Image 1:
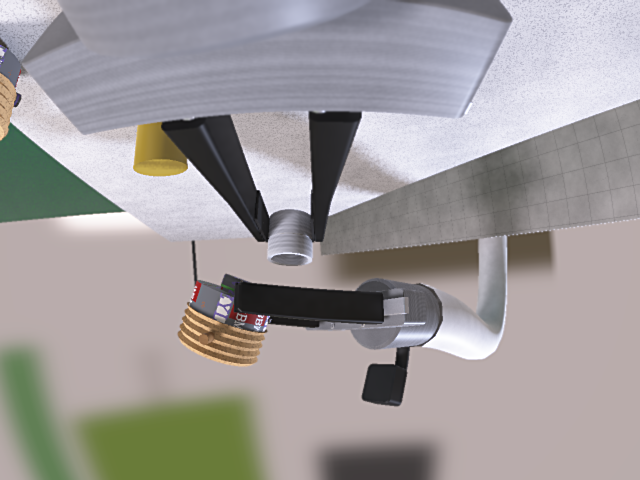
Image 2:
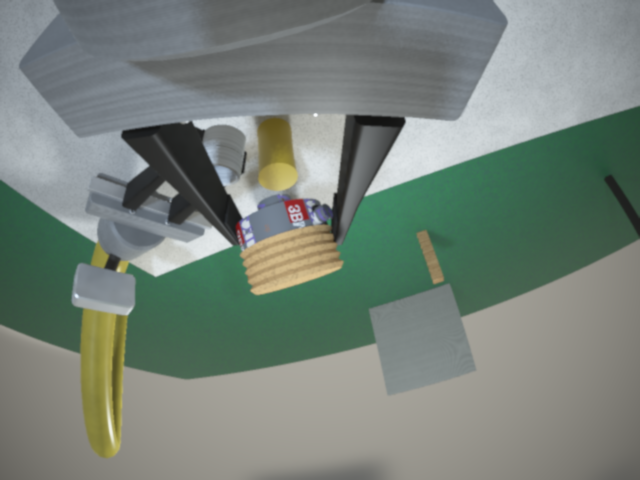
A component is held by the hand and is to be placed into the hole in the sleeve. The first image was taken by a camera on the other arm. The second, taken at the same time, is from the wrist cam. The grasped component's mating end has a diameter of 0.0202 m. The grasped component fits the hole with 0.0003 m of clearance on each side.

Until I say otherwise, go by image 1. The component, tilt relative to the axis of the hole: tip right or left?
Right
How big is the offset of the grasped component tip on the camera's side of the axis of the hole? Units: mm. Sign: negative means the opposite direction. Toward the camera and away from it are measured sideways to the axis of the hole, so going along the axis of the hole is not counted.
-18.4
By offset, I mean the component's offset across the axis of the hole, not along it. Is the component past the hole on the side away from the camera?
Yes
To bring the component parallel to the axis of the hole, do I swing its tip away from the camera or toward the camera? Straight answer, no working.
Away
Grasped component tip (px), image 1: (240, 278)
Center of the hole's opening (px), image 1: (289, 259)
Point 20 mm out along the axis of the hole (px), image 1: (288, 294)
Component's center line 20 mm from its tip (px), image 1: (229, 309)
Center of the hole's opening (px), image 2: (217, 175)
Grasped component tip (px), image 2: (273, 201)
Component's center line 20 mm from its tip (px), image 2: (283, 234)
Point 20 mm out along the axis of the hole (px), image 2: (211, 208)
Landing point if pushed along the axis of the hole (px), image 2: (274, 187)
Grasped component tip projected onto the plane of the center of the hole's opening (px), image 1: (241, 265)
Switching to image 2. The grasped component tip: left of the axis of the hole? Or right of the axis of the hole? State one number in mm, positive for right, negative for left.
33.4
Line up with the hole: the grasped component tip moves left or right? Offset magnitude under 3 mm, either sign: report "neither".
Left
